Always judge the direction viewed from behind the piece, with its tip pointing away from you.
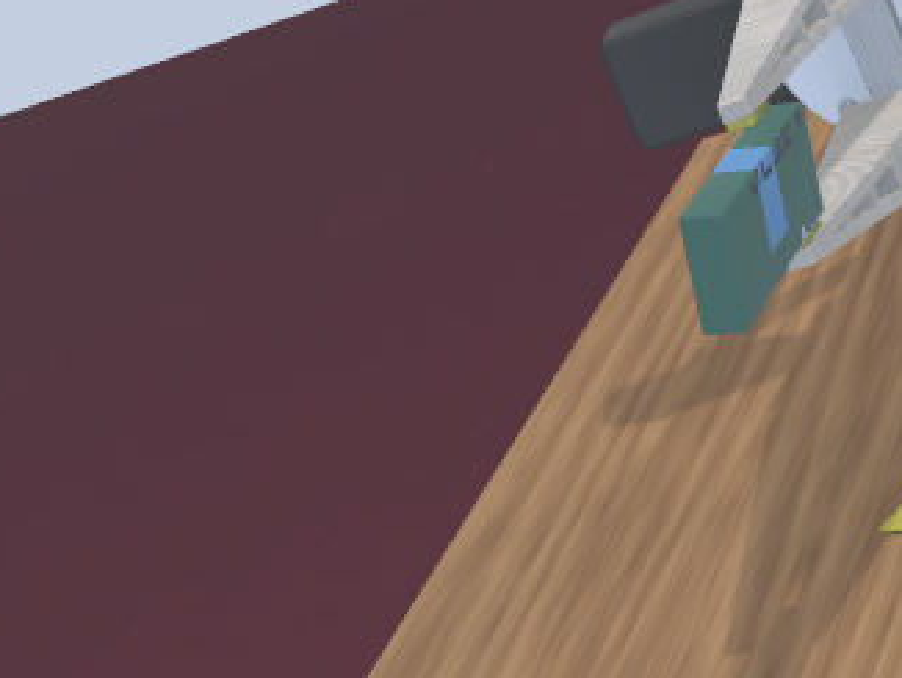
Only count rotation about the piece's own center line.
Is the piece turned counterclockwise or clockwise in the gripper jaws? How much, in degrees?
12.1° counterclockwise
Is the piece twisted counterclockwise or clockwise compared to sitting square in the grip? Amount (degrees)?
12.1° counterclockwise
